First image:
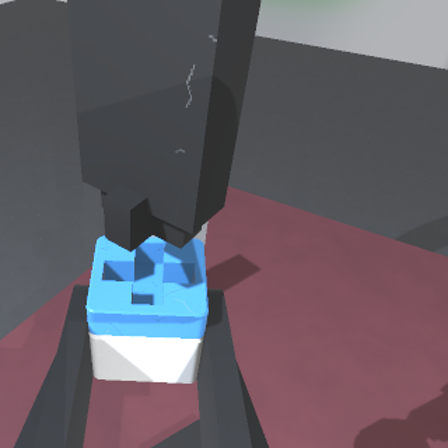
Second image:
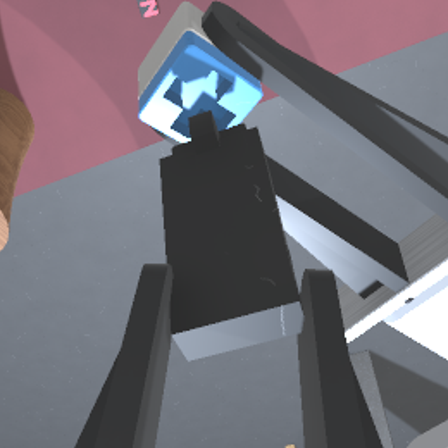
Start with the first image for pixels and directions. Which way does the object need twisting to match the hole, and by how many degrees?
Counterclockwise, 36°
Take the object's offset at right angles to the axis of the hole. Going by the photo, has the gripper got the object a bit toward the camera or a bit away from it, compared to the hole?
A bit toward the camera, 2 mm.
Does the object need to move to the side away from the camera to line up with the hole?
Yes
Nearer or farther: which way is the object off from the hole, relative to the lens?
Nearer
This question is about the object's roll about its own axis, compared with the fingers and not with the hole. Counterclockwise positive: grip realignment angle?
-17°
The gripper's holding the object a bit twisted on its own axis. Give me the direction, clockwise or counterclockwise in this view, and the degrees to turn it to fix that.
Clockwise, 17°
